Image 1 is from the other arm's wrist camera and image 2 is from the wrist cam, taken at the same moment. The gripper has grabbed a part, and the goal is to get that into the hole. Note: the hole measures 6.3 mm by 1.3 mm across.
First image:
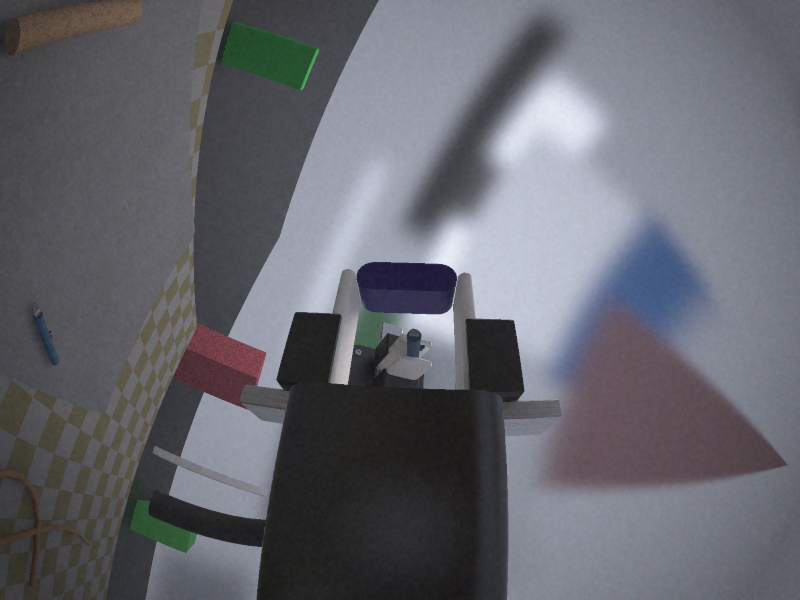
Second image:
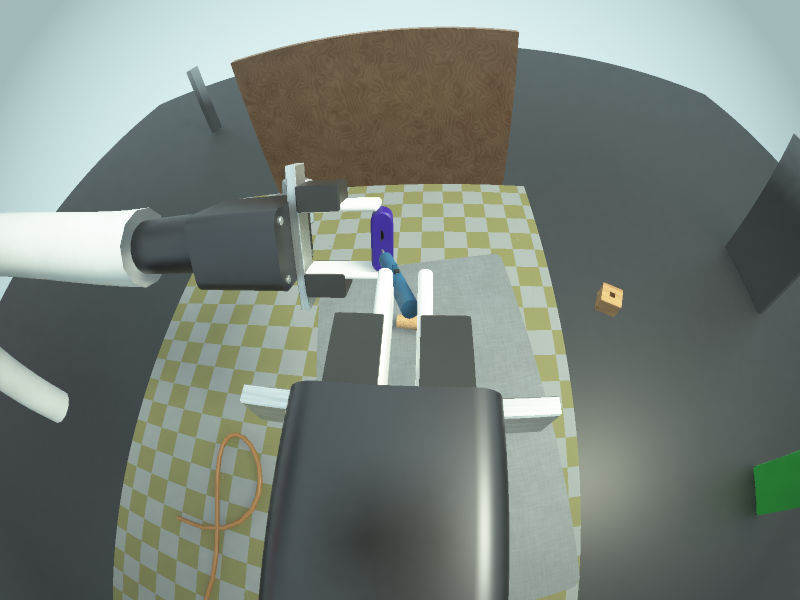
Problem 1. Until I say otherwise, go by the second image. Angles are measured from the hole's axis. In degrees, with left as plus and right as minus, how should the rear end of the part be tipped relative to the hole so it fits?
+11°
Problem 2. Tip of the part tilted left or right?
Left
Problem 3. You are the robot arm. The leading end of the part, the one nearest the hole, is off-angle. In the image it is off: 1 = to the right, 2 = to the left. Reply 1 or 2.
2
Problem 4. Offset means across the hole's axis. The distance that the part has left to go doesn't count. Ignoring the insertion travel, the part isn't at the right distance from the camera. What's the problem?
It's too far from the camera.
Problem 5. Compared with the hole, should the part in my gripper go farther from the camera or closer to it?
It should go closer to the camera.
